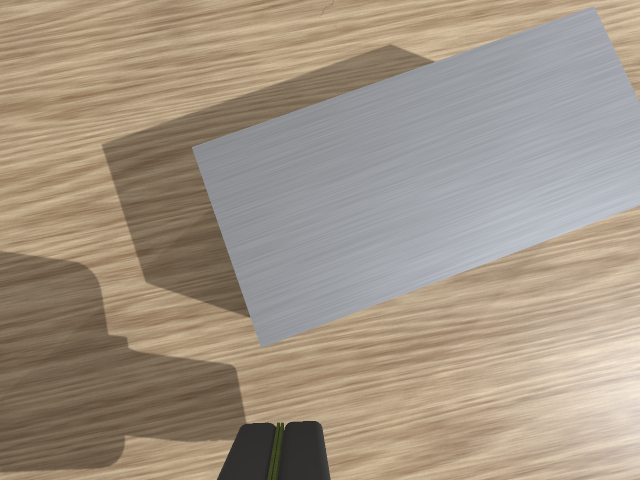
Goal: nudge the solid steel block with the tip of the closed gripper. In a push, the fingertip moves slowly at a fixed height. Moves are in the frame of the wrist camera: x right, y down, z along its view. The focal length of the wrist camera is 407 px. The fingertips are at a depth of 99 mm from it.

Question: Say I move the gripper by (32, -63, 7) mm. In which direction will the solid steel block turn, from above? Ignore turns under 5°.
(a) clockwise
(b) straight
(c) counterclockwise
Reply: a

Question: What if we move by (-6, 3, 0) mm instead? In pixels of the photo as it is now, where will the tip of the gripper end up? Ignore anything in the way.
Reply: (256, 477)
